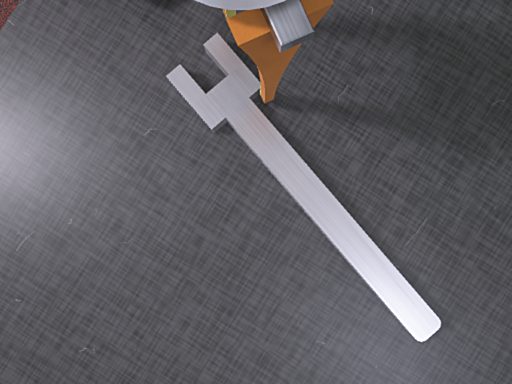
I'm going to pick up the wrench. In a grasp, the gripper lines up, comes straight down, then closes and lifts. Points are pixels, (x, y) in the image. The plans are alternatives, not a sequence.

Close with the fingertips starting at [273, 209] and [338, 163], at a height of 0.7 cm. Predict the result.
It's held firmly, and lifts cleanly.

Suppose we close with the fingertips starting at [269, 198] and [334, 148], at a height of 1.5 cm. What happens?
The fingers miss it, and close on air.

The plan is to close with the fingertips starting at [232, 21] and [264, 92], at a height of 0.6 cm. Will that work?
No.

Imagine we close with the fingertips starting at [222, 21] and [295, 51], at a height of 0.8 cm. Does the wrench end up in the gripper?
No.

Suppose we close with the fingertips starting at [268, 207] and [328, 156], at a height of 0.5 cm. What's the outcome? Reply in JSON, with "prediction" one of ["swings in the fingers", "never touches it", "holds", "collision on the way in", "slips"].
{"prediction": "holds"}

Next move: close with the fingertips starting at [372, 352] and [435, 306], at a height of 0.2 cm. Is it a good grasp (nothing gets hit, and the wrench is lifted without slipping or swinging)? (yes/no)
no
